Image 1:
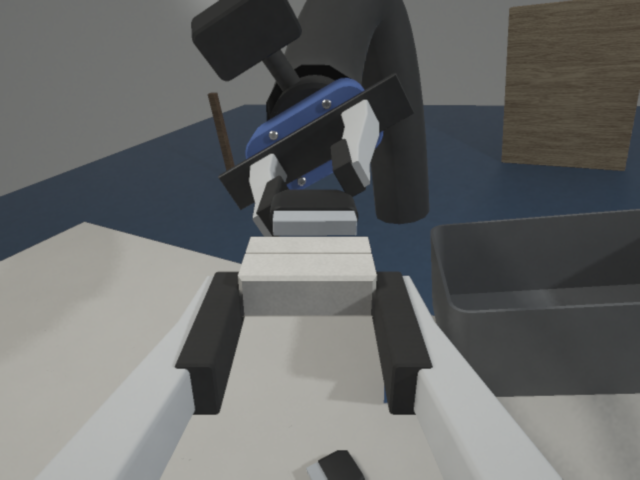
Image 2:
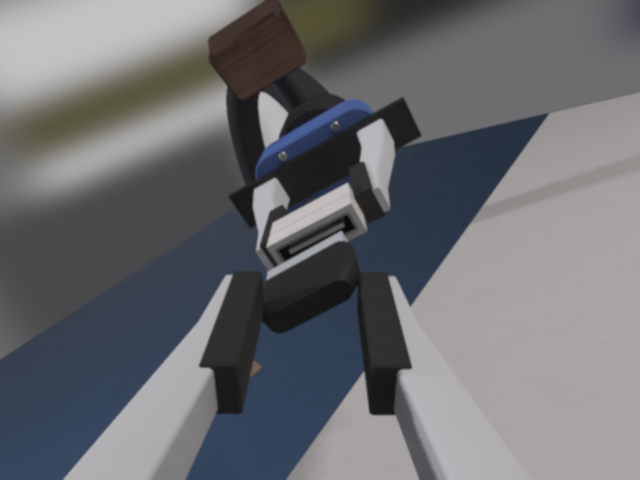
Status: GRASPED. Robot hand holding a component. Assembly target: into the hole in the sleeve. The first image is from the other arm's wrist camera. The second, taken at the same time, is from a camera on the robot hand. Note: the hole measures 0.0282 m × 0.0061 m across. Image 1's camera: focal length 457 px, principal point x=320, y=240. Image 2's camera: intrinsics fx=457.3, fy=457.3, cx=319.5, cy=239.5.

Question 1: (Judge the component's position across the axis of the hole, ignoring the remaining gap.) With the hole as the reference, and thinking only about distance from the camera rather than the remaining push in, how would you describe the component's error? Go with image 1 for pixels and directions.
Closer to the camera than the target

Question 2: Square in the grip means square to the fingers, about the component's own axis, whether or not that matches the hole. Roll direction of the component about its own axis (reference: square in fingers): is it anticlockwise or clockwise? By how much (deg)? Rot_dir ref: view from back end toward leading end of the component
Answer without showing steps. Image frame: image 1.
31 deg anticlockwise

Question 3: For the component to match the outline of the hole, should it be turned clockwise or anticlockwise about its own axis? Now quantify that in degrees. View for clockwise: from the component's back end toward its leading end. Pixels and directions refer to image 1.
1 deg clockwise

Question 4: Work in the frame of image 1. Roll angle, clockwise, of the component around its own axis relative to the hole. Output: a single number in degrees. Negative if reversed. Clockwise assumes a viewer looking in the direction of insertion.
-1

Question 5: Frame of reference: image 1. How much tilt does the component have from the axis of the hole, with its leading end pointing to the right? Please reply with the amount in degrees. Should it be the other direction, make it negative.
2

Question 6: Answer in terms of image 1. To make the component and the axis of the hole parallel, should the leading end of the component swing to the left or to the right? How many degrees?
2 deg left
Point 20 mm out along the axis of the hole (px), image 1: x=310, y=229
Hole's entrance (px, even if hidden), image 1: x=309, y=255
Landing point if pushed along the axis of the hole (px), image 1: x=314, y=249
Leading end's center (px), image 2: x=308, y=257
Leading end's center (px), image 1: x=315, y=228
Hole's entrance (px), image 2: x=316, y=239
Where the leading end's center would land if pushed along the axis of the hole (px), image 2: x=309, y=237
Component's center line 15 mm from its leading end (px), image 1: x=313, y=211
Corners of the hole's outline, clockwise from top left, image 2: x=277, y=250, x=347, y=214, x=355, y=228, x=286, y=263

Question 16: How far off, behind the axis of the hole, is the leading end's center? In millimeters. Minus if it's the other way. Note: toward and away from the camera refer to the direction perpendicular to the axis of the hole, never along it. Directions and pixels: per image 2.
-0.8

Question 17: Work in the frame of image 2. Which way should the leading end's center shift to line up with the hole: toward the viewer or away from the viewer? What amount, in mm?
0.8 mm away
